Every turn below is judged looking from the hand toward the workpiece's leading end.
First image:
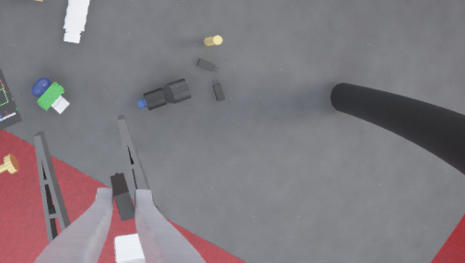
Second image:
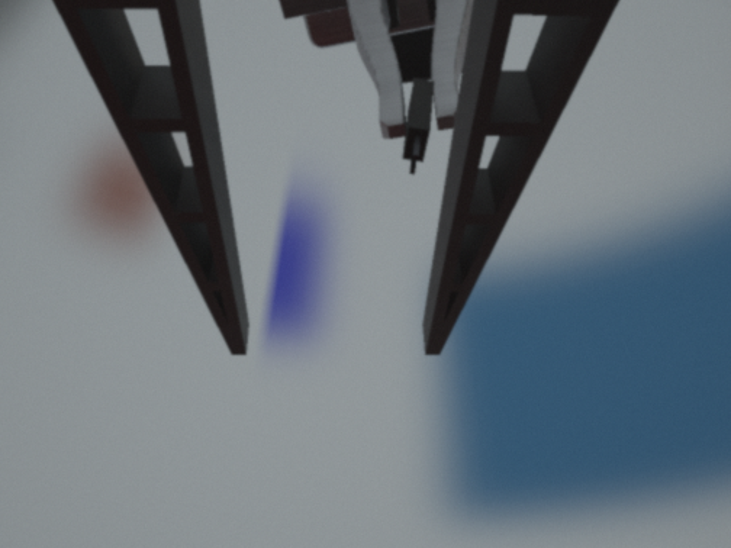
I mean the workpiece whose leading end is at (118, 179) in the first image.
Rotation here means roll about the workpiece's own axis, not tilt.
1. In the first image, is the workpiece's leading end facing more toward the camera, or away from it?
Away
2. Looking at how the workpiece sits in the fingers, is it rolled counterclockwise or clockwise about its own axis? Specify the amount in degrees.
Counterclockwise, 18 degrees
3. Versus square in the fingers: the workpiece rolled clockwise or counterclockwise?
Counterclockwise
